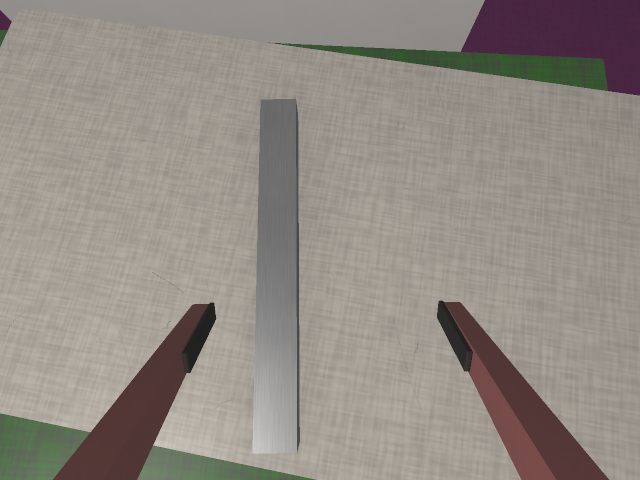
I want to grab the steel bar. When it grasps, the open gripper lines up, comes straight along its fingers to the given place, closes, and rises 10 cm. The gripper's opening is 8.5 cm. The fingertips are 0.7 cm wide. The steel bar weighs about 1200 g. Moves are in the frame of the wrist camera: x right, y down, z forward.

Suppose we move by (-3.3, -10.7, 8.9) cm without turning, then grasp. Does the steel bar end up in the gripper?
No

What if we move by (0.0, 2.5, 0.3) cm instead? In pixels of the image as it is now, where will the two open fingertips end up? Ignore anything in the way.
(217, 373) and (435, 371)

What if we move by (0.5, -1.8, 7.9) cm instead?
(260, 255) and (404, 254)

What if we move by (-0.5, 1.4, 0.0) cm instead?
(202, 345) and (424, 344)

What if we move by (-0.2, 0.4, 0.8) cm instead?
(216, 317) and (426, 315)

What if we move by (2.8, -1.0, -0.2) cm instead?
(287, 284) and (513, 282)

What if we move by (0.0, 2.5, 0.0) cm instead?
(215, 376) and (437, 375)

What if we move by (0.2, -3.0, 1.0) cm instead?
(228, 233) and (435, 230)

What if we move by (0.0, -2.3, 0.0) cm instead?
(216, 250) and (437, 248)
